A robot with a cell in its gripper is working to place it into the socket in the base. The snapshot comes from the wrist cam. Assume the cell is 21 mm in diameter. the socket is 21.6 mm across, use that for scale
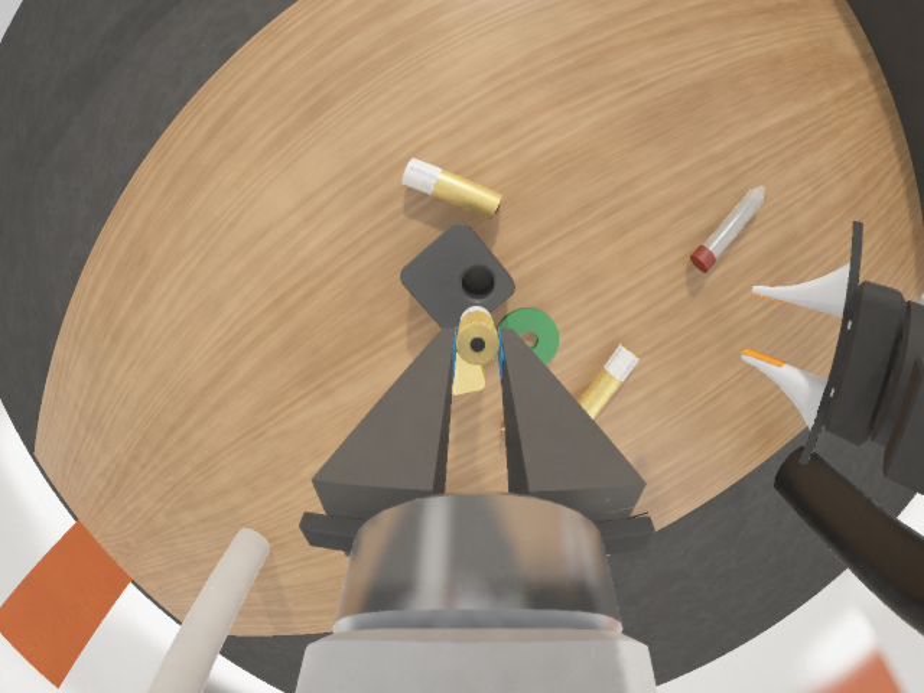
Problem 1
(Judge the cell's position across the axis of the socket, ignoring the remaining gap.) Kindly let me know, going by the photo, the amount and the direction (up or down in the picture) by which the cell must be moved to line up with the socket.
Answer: Up, 25.1 mm

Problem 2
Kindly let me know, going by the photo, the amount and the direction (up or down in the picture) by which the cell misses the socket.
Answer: Down, 25.1 mm

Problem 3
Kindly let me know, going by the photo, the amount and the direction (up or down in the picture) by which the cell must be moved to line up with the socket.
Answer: Up, 25.1 mm

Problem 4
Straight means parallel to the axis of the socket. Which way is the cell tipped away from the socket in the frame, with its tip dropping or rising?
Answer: dropping

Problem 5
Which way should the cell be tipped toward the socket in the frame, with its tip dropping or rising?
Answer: rising

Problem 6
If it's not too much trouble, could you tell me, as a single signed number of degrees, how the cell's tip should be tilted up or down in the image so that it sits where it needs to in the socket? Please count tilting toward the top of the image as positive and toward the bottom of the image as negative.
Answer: +7°
